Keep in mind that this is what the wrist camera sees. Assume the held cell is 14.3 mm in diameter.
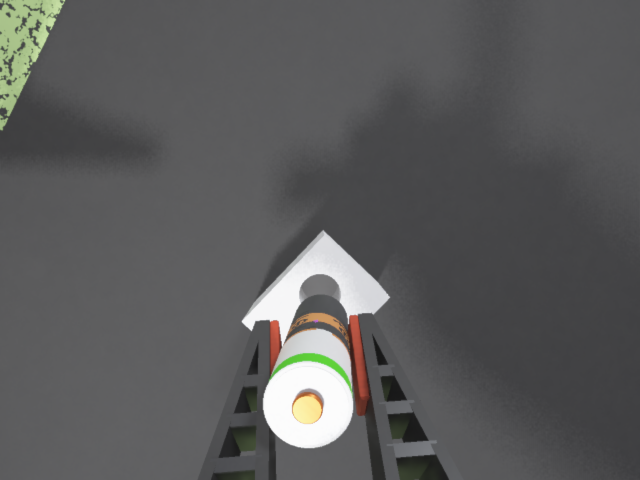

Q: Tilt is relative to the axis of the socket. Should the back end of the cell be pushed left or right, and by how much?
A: Right, 3°

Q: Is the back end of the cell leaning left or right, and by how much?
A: Left, 3°
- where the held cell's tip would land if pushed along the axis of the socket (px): (319, 292)

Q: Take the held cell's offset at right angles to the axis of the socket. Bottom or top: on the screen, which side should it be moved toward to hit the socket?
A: bottom
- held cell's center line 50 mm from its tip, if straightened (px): (324, 398)
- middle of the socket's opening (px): (319, 294)
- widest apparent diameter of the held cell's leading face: 54 px
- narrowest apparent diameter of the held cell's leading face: 52 px

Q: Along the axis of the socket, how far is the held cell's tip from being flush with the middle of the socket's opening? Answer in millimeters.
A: Can't tell exactly when looking along the axis: roughly 28 to 46 mm. A side view would settle it.
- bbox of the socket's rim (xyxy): [298, 273, 341, 315]

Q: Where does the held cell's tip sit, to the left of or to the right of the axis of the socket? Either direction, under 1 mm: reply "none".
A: none

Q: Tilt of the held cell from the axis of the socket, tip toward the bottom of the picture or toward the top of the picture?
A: up
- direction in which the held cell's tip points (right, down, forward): [0.04, -0.09, 0.99]
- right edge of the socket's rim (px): (341, 294)
